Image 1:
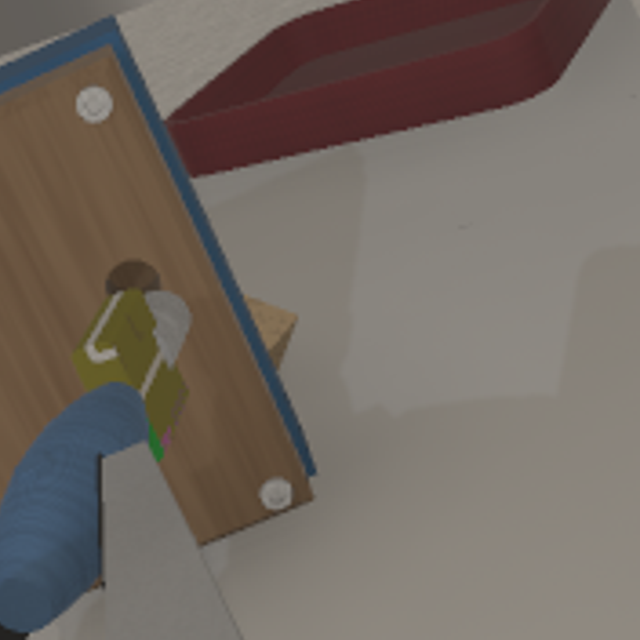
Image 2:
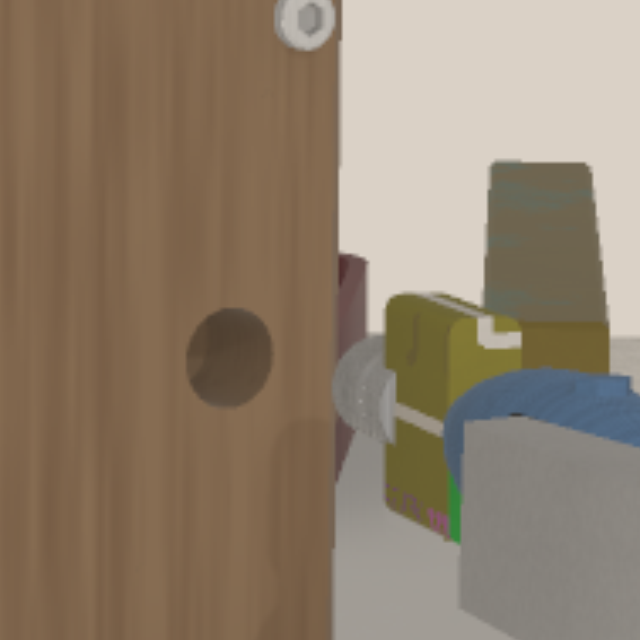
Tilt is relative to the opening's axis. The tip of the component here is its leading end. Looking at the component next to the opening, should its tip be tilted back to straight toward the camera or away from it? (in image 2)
Its tip should be tilted back toward the camera.

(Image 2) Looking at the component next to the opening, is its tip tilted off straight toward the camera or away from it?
Its tip is tilted off away from the camera.

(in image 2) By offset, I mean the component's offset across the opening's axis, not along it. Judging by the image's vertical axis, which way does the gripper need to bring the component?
Down

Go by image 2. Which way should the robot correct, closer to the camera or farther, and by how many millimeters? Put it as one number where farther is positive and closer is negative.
-4 mm
